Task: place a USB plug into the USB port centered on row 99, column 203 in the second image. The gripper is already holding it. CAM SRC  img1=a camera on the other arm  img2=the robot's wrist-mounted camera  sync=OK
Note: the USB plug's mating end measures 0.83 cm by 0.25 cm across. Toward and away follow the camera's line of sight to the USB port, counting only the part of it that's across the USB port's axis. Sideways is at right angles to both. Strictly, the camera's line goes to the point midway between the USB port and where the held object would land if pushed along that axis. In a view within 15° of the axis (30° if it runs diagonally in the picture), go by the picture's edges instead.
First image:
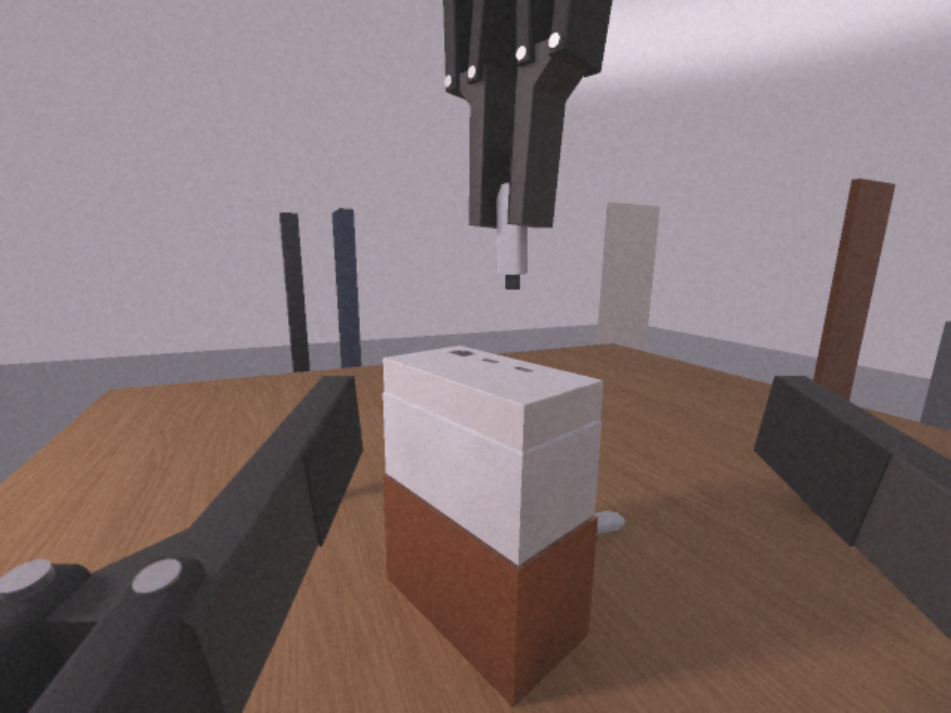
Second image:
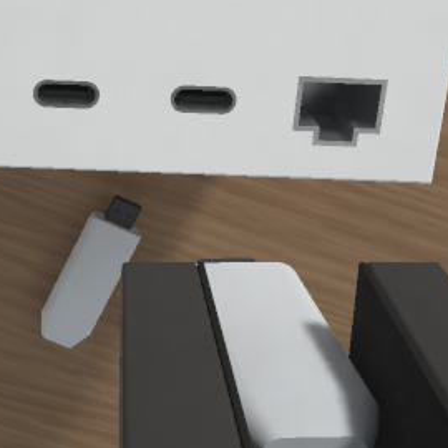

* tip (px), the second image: [225, 266]
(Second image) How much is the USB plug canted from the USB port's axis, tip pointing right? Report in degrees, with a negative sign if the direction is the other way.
-1.9
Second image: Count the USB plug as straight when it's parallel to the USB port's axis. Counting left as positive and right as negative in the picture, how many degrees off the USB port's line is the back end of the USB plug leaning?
-1.9°
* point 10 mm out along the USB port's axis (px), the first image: [490, 339]
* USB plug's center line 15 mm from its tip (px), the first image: [512, 256]
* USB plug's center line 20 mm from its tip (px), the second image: [256, 333]
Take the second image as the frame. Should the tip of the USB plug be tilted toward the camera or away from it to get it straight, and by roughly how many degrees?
Toward the camera, 1.6°
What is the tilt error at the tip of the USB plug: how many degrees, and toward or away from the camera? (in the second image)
1.6° away from the camera
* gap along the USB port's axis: 32.1 mm
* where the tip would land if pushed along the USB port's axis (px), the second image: [195, 184]
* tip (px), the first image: [512, 289]
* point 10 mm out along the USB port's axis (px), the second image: [212, 117]
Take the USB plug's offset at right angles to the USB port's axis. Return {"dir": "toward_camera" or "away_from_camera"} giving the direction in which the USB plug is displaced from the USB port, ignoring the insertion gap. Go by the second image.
{"dir": "away_from_camera"}
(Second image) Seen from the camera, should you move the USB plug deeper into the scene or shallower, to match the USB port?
Shallower
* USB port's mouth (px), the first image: [490, 360]
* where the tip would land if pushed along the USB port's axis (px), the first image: [510, 356]
